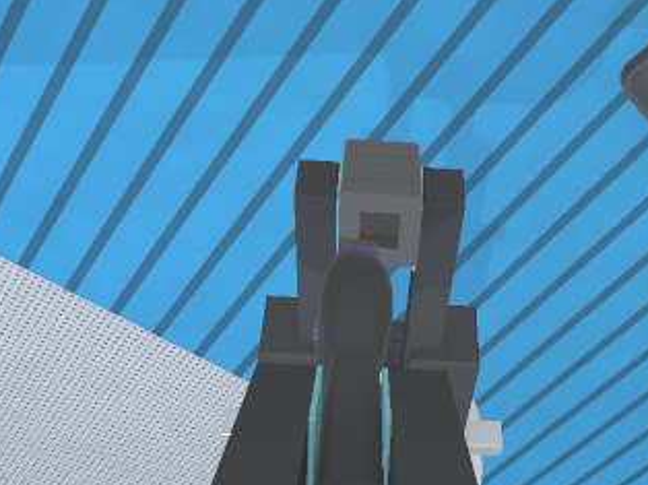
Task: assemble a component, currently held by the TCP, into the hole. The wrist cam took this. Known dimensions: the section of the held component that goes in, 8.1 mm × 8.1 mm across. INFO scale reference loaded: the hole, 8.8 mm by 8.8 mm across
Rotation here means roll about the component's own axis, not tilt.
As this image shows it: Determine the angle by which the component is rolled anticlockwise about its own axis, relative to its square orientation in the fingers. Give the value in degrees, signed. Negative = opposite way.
-6
